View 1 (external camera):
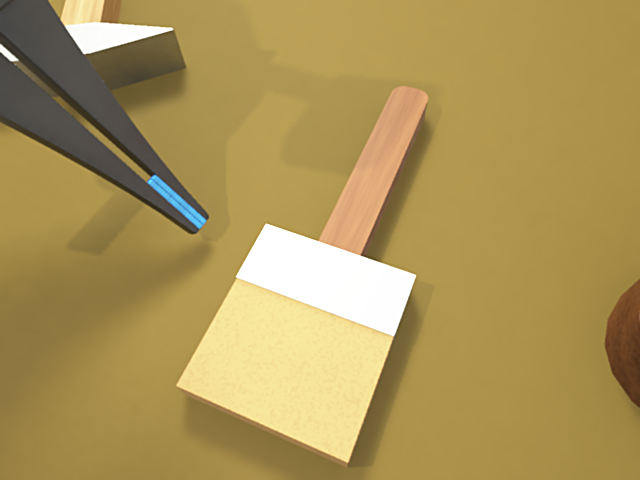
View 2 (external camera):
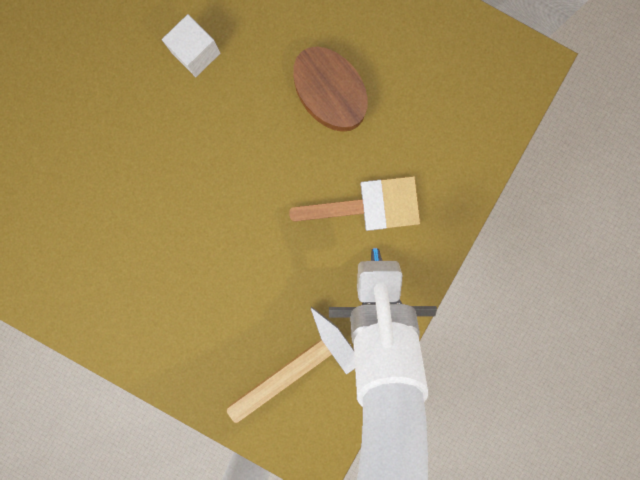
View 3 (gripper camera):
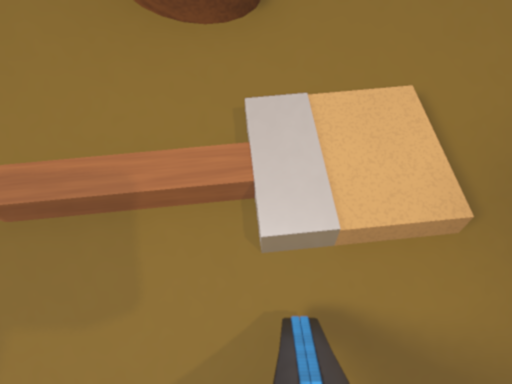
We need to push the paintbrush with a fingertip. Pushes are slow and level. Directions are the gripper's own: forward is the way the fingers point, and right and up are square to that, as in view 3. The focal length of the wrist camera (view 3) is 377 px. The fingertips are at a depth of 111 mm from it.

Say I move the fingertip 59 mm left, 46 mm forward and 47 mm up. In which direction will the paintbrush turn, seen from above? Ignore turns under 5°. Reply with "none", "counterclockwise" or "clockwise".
clockwise
